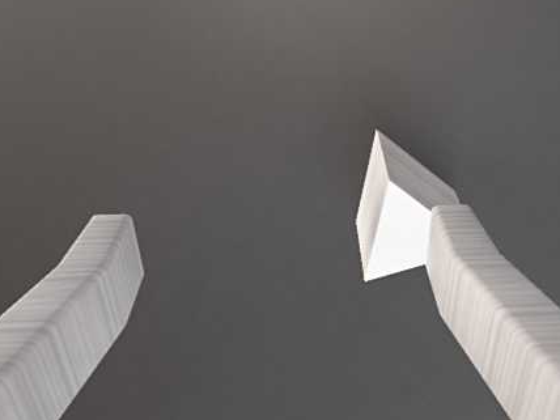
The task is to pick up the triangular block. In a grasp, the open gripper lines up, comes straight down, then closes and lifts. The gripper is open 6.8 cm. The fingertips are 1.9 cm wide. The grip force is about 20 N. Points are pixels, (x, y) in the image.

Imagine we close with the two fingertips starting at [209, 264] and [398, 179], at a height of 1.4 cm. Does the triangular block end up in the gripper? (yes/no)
no
